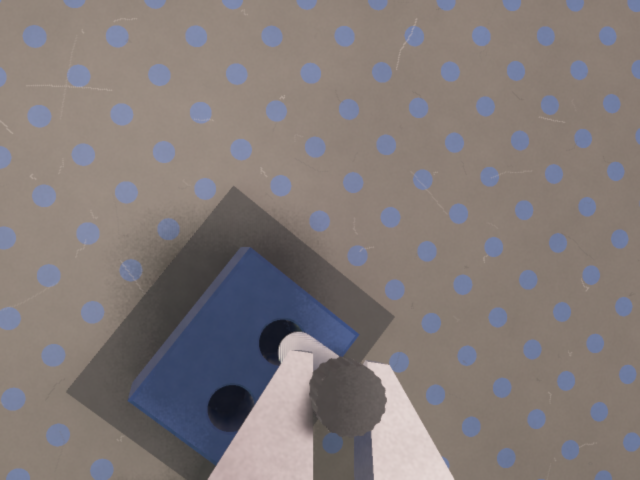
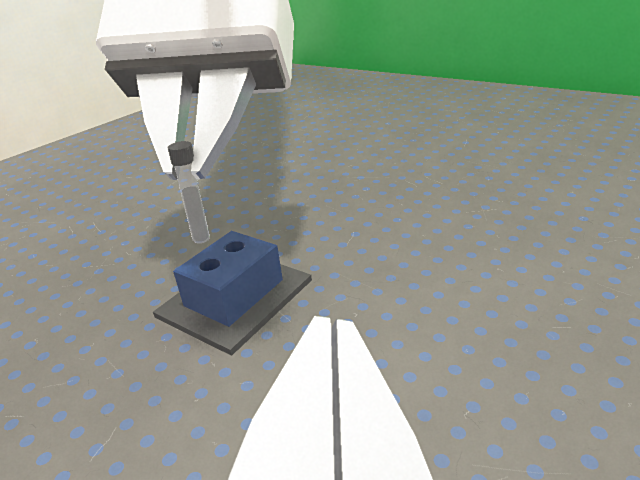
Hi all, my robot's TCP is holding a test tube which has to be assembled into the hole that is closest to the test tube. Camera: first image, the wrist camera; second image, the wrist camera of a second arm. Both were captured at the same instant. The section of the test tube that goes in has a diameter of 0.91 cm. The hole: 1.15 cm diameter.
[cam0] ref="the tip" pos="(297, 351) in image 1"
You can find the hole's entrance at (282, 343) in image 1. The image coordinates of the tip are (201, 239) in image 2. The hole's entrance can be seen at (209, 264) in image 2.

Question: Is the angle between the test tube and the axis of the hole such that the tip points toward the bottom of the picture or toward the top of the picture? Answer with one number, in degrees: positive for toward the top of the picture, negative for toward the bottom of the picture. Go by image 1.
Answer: 0.5
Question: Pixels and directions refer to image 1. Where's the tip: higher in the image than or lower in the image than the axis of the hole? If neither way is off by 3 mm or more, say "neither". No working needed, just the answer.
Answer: neither
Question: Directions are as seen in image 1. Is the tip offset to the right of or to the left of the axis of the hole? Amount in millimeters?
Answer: right, 1.0 mm
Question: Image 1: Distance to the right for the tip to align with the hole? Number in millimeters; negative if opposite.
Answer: -1.0
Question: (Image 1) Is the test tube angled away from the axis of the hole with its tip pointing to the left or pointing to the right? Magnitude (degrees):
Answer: right, 0.8°
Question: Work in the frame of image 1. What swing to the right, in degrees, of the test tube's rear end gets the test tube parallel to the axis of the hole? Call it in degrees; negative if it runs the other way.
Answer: 0.8
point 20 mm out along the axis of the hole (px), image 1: (296, 354)
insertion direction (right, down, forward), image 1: [-0.20, 0.01, 0.98]
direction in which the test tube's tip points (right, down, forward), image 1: [-0.19, 0.00, 0.98]
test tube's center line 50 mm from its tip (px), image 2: (180, 150)
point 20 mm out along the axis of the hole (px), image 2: (201, 233)
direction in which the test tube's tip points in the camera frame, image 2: [0.07, 0.85, 0.53]
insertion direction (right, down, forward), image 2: [0.08, 0.84, 0.53]
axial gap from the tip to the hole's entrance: 16.3 mm
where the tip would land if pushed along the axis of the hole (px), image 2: (207, 264)
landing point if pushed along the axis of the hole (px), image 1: (286, 342)
